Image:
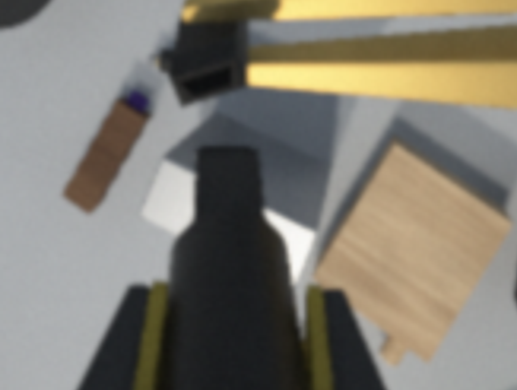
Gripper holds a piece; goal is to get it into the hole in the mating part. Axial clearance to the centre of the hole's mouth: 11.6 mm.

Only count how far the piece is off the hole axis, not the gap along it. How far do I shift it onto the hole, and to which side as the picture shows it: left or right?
4 mm to the left

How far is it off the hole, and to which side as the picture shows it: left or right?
4 mm to the right

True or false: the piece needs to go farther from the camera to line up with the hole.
False

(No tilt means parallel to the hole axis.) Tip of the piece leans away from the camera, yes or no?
Yes

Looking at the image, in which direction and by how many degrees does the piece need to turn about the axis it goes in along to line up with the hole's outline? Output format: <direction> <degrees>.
counterclockwise 21
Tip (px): (226, 153)
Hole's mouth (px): (208, 82)
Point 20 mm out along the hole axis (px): (201, 158)
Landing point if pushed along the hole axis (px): (227, 111)
